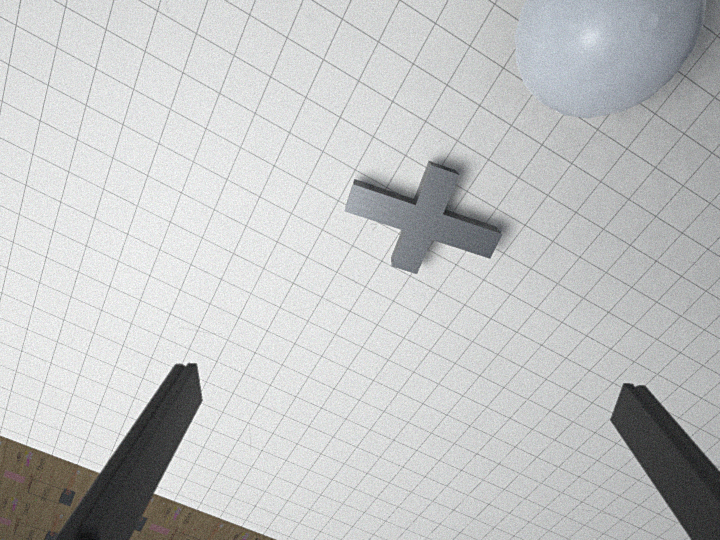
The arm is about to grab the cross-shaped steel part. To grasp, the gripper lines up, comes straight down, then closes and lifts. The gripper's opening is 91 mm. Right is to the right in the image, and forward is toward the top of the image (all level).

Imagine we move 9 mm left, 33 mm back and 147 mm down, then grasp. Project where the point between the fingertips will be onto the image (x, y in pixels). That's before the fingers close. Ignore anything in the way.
(371, 262)

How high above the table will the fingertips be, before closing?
6 mm

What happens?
It slips out as the fingers close.

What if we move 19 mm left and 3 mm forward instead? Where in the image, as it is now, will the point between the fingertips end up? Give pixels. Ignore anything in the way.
(318, 377)

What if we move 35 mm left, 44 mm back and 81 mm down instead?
(309, 345)

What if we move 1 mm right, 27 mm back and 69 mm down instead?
(393, 329)

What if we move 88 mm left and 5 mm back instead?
(23, 400)

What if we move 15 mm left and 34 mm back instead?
(343, 497)

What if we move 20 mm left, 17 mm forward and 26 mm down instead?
(327, 269)
